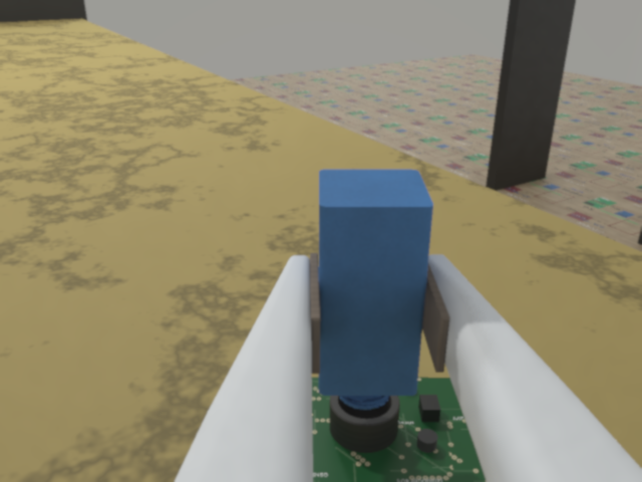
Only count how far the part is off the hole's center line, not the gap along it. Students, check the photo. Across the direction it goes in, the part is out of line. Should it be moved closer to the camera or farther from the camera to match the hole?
Farther

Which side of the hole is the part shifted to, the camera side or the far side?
The camera side, 7.6 mm.
